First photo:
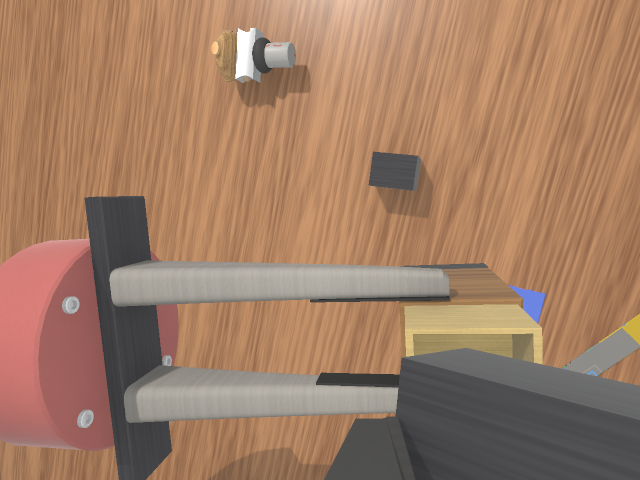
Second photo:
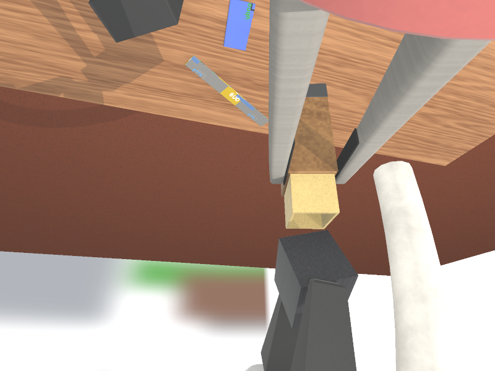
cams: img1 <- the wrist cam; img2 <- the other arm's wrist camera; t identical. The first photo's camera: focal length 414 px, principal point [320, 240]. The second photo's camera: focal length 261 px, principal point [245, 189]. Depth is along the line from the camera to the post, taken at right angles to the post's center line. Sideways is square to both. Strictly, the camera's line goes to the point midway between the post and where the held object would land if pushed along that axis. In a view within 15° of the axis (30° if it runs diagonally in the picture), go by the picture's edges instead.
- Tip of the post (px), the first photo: [472, 373]
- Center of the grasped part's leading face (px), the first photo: [547, 435]
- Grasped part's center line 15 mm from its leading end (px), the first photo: [524, 455]
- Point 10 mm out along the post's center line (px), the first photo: [480, 394]
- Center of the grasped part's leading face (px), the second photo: [299, 255]
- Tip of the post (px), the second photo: [309, 221]
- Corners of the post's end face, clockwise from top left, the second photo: [292, 212], [339, 212], [324, 228], [285, 228]
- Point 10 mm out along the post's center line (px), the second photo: [311, 240]
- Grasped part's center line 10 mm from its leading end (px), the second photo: [306, 271]
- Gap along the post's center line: 16 mm
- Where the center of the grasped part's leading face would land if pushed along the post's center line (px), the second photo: [297, 227]
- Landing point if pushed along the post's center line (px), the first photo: [524, 395]
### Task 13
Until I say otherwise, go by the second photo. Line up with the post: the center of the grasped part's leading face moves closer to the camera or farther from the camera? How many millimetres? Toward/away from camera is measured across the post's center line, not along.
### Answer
10 mm closer
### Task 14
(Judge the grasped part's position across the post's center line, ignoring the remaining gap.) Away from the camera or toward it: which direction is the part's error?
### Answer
Away from the camera.
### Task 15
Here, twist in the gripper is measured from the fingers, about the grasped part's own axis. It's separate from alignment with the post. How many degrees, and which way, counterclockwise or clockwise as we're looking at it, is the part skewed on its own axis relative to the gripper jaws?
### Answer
10 degrees clockwise
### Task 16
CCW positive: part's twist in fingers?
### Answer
-10°
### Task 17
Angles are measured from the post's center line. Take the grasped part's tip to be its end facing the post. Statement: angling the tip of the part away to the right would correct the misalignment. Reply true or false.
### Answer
true
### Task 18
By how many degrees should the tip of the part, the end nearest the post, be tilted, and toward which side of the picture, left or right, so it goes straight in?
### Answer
20° to the right
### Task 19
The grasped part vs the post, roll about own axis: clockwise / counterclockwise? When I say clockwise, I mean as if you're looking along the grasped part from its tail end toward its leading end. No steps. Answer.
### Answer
Clockwise
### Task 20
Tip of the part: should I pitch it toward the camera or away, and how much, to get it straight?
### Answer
Toward, 27°
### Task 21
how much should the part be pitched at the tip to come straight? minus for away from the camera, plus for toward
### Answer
+27°
